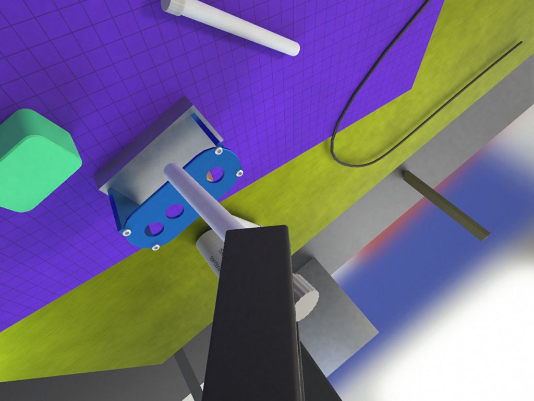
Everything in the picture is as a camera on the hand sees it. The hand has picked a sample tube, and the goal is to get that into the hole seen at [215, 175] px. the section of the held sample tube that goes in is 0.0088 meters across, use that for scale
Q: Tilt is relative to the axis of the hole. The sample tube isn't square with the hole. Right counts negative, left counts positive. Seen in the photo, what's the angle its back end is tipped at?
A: -9°

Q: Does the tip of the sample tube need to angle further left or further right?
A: Further right

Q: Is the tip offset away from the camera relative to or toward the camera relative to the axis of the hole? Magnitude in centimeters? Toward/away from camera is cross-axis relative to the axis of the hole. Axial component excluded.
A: Toward, 2.18 cm

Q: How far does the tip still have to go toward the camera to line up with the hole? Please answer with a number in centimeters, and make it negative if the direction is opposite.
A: -2.18

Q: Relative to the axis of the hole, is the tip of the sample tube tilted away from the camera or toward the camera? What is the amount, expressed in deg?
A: Away, 3°

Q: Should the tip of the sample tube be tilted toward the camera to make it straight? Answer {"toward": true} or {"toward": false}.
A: {"toward": true}

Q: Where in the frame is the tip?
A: [171, 170]

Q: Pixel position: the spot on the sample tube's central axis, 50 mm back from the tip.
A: [222, 222]

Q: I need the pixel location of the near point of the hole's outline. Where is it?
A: [211, 168]

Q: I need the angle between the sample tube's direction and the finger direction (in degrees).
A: 37°

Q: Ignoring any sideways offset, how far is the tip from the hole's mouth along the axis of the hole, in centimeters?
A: 0.58 cm

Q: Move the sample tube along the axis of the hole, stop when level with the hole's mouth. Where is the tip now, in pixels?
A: [168, 164]
